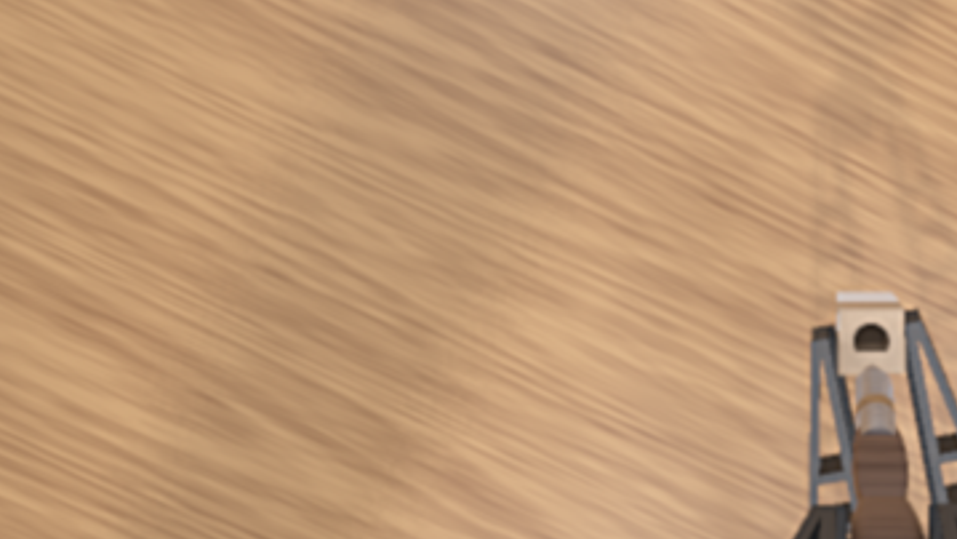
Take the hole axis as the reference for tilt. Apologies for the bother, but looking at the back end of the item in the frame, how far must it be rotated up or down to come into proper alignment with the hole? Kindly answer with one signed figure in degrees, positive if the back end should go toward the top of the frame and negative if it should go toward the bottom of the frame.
+30°

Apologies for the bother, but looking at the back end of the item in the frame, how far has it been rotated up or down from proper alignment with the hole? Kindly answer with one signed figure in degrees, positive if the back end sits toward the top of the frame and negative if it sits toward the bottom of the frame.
-30°

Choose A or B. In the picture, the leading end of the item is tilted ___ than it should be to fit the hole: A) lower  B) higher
B

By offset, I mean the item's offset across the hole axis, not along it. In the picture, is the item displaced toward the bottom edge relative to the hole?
Yes

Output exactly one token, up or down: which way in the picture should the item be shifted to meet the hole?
up

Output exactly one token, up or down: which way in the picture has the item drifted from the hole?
down
